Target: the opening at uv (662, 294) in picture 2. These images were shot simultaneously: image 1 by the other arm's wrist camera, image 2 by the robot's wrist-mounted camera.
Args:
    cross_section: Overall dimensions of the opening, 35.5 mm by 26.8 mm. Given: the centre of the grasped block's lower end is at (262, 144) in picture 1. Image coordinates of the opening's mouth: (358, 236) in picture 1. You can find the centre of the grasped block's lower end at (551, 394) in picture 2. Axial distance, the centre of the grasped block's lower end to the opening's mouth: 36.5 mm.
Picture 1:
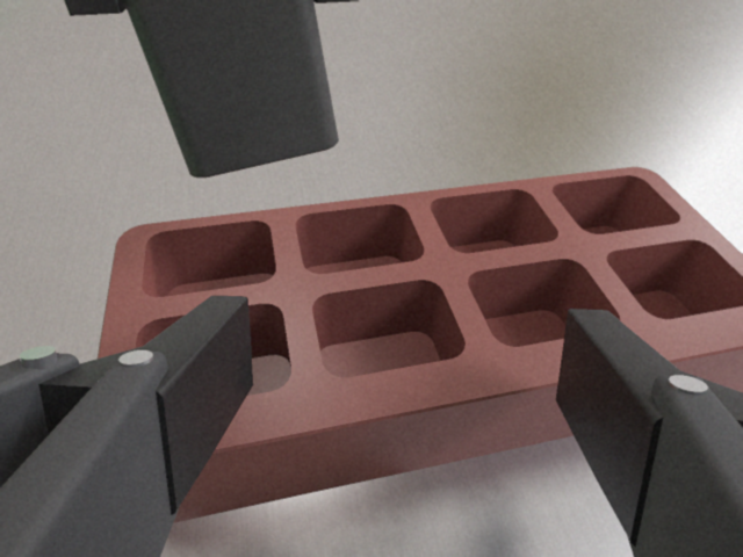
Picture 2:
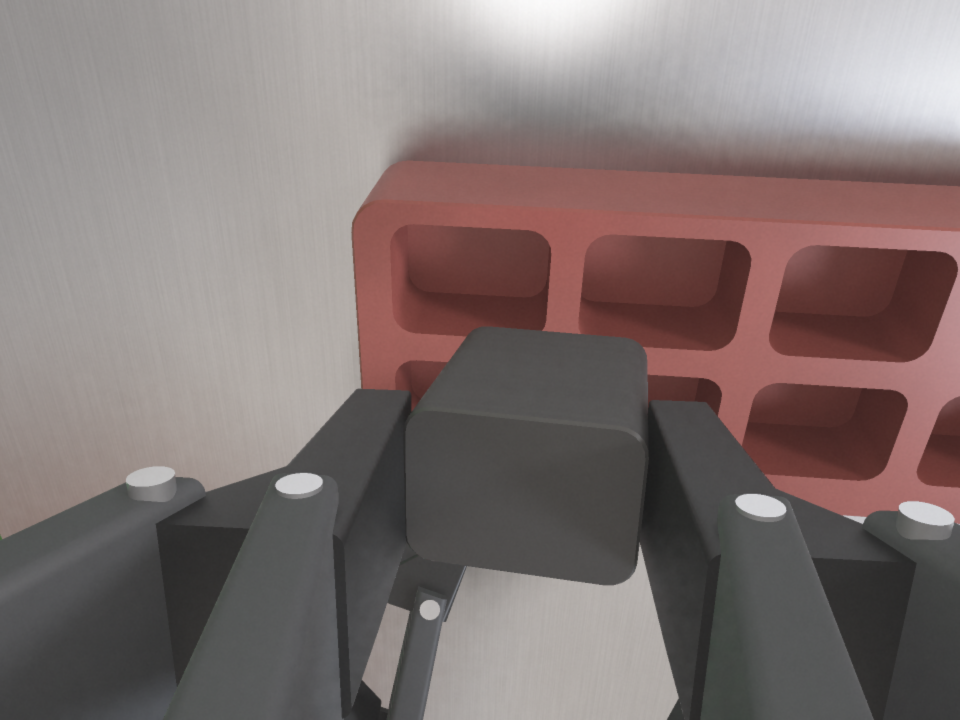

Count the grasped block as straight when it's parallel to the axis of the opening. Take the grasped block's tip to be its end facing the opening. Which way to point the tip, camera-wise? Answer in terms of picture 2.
Toward the camera.
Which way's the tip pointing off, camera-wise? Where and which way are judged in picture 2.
Away from the camera.
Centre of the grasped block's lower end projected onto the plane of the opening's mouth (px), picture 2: (551, 307)
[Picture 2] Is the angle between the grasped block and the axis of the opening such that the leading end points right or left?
Right
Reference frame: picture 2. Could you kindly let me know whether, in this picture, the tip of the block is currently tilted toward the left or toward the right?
The tip is tilted toward the right.
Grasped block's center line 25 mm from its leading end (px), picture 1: (230, 27)
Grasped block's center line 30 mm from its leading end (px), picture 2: (528, 468)
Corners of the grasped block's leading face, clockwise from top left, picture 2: (467, 326), (647, 341), (634, 461), (465, 442)
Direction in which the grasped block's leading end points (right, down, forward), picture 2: [0.20, -0.32, 0.92]
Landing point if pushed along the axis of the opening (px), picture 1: (278, 258)
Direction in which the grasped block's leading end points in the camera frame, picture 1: [0.13, 0.79, 0.60]
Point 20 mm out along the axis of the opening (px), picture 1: (359, 180)
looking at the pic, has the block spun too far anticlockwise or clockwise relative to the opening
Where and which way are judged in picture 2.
anticlockwise
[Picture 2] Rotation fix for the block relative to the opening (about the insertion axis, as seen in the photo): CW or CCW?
CW
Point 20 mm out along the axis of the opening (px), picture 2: (674, 337)
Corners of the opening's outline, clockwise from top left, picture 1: (293, 215), (404, 202), (429, 259), (305, 276)
